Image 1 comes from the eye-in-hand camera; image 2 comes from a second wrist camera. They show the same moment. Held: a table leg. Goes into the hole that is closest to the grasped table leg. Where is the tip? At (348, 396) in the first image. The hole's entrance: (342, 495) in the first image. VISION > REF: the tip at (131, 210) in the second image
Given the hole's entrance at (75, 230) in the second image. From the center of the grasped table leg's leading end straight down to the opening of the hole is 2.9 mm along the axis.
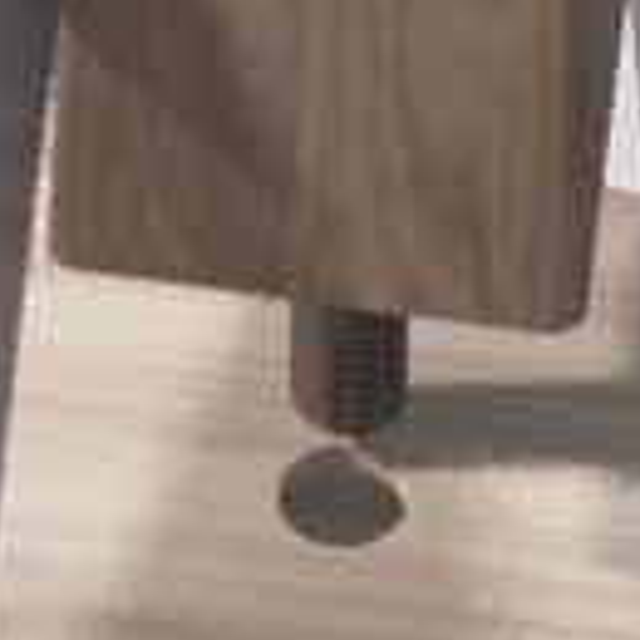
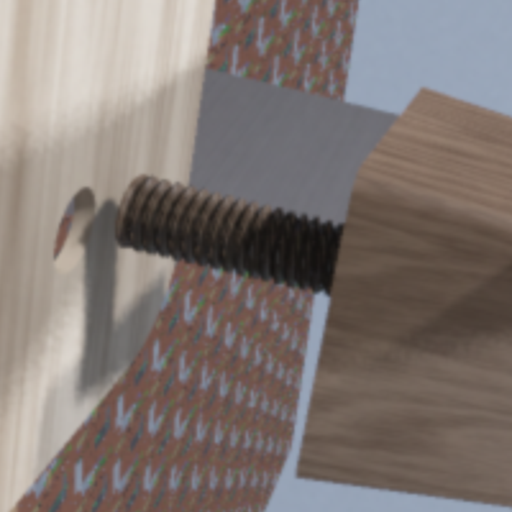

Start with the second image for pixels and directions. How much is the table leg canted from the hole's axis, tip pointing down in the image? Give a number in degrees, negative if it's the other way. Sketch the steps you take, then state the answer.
Tip at (131, 210)
30 mm back along its center line: (424, 281)
If it were straight, that would be at (426, 275)
The difference has a component of 5.9 px down in the image
At about 9.7 px/mm, that's 5.9 / 9.7 = 0.6 mm
Its rear end leans asin(0.6 / 30) = 1° that way, so its tip points up in the image
So: -1

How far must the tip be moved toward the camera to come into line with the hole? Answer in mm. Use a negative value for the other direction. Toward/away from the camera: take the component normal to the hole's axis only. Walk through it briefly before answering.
The second image: tip at (131, 210), hole at (75, 230)
The first image: tip at (348, 396), hole at (342, 495)
Let g be the gap along the axis, d the offset away from the second image's camera, and s the offset downward in the second image
s ≈ -3.1 mm
In the second image it looks 4.3 mm out along the axis: 0.95 g + 0.32 d = 4.3
In the first image it looks 0.3 mm across the axis (right is positive): 0.58 d + 0.81 s = 0.3
Solving: g = 2.9 mm, d = 4.8 mm
So: 4.8

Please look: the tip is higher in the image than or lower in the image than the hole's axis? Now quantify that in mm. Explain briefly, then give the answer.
Tip at (131, 210), hole at (75, 230)
Gap along the axis ≈ 2.9 mm
Pushed straight in, it lands at (101, 203)
Its miss has a component of 31.9 px up in the image
Scale that way ≈ 10.31 px/mm
Offset = 31.9 / 10.31 = 3.1 mm
So: Higher, 3.1 mm

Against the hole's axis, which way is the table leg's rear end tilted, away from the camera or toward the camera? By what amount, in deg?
Toward, 2°
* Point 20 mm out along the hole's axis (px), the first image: (344, 255)
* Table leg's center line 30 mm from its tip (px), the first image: (352, 39)
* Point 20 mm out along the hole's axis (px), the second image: (285, 276)
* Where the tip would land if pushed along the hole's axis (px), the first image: (347, 429)
